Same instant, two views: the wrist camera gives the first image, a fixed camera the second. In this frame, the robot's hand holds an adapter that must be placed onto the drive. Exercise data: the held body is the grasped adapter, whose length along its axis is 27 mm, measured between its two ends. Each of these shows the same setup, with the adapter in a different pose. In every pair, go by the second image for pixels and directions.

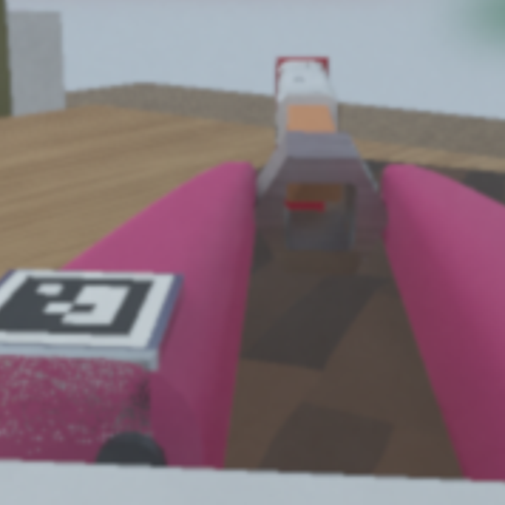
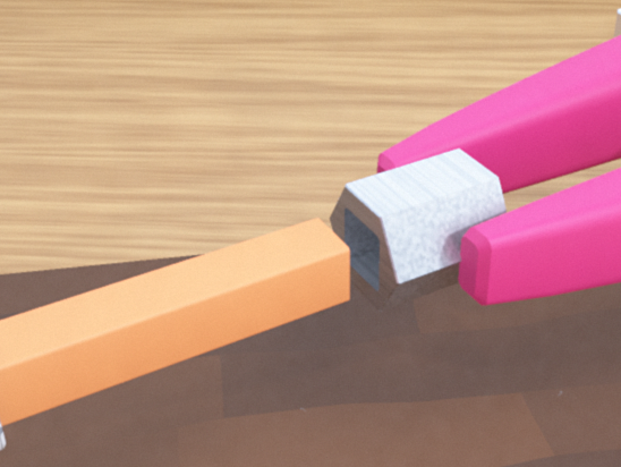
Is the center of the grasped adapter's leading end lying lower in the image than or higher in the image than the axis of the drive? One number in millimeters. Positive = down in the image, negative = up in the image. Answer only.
0.0

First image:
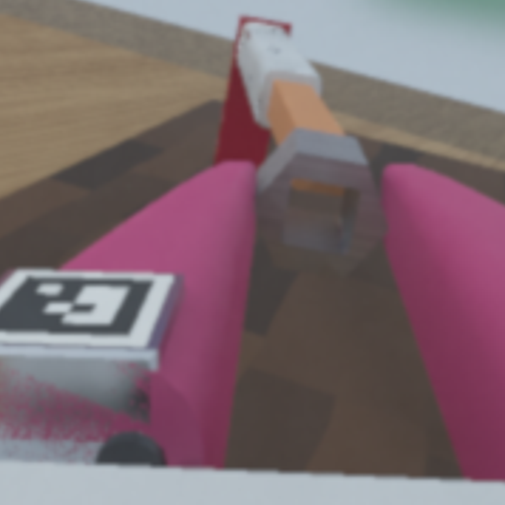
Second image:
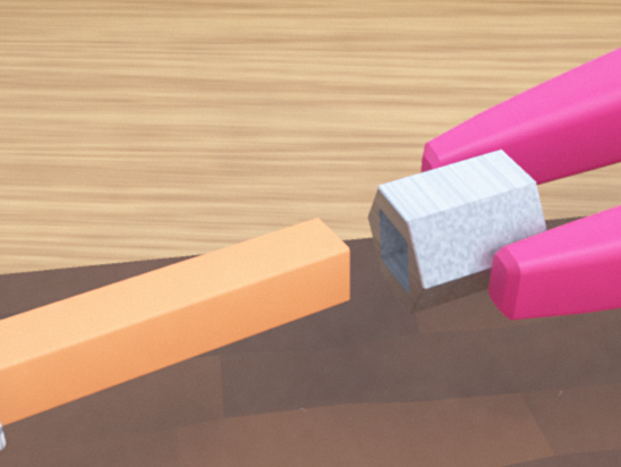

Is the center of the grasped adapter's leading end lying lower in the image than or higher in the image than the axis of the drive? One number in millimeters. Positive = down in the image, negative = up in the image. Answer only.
2.4

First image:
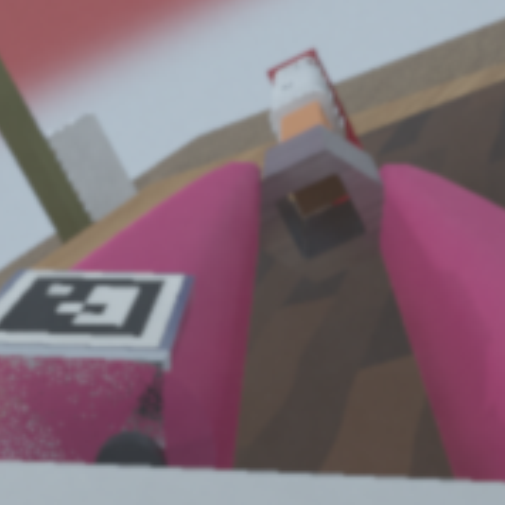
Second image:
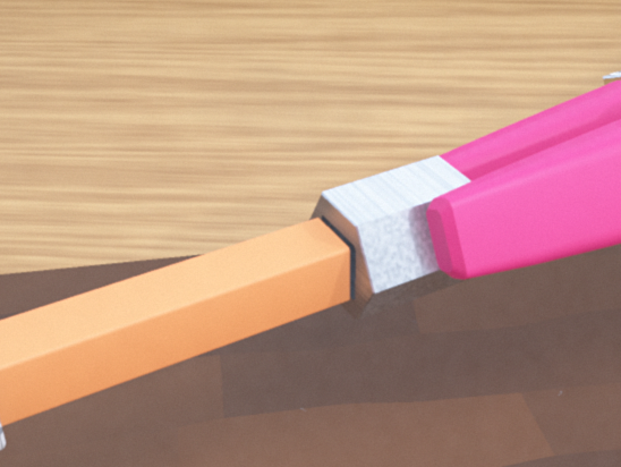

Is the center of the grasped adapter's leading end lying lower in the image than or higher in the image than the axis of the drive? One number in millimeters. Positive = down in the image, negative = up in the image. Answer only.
0.1

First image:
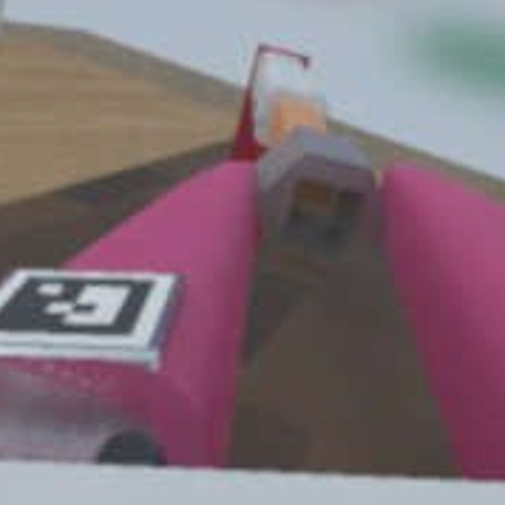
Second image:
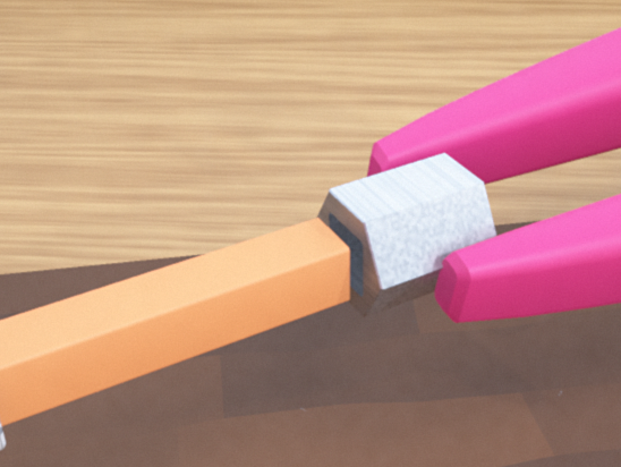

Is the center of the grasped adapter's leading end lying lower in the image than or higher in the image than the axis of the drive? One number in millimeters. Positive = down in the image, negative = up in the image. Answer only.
0.0

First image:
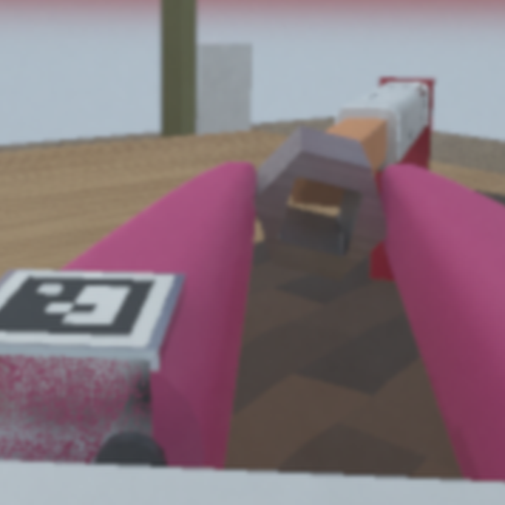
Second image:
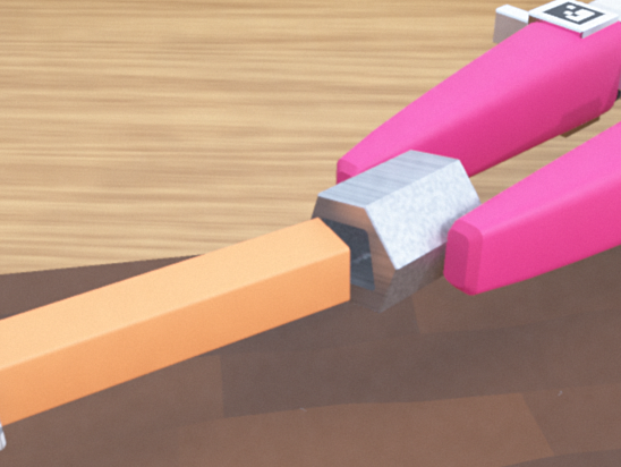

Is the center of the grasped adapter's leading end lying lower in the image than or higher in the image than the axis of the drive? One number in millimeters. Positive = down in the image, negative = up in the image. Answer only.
0.0
